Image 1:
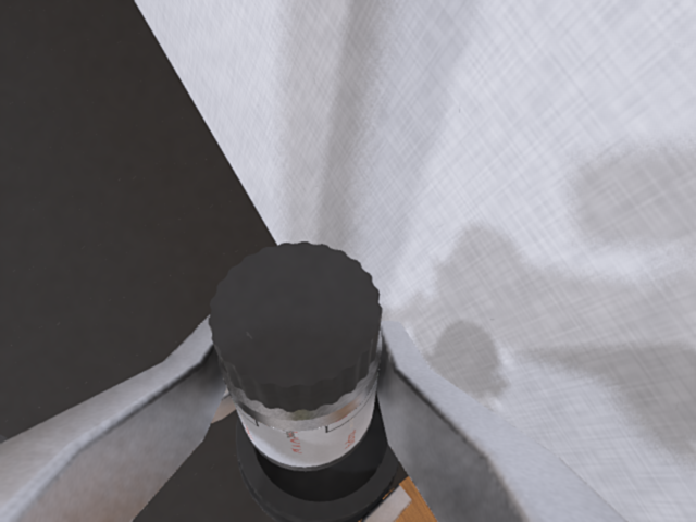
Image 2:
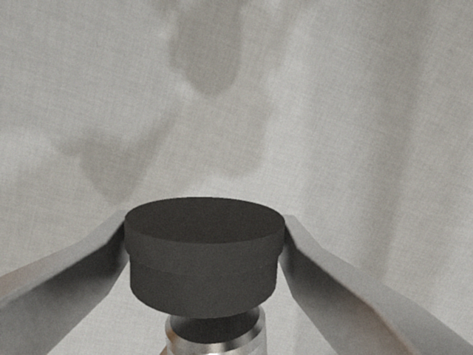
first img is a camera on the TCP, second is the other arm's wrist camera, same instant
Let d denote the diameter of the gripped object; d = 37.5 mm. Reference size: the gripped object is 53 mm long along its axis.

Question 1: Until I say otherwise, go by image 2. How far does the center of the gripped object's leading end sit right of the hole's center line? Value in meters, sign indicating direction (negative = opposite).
+0.004

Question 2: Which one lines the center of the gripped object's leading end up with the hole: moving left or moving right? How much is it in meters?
Left, 0.004 m

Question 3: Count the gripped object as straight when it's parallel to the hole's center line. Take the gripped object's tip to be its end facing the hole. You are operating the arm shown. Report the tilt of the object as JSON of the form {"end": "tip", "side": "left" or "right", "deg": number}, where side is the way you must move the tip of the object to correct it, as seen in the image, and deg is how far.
{"end": "tip", "side": "right", "deg": 6}

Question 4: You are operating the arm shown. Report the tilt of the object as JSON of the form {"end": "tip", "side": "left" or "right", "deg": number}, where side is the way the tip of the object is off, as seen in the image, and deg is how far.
{"end": "tip", "side": "left", "deg": 6}

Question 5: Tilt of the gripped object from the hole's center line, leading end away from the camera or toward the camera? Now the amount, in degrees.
Toward, 1°

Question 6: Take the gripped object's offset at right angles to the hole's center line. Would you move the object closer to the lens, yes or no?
No

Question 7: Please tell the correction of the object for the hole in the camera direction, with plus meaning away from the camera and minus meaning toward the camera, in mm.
+2 mm

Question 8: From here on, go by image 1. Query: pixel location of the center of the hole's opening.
(321, 426)

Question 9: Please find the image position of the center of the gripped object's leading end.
(308, 405)

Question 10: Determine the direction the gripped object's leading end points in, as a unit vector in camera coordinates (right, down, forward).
[-0.01, 0.63, 0.78]

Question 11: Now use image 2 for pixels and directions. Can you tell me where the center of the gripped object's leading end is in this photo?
(215, 313)

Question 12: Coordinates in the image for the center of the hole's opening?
(204, 276)

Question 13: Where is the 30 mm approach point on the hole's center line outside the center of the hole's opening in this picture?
(202, 349)

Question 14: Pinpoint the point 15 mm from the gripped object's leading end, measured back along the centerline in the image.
(217, 348)

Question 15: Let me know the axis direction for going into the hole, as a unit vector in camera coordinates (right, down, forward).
[0.05, -0.99, -0.16]

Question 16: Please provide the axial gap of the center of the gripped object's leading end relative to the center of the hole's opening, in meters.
0.014 m

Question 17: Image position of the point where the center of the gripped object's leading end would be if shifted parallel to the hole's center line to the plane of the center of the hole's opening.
(216, 278)

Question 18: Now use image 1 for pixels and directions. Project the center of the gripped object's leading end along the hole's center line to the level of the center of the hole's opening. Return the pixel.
(308, 418)
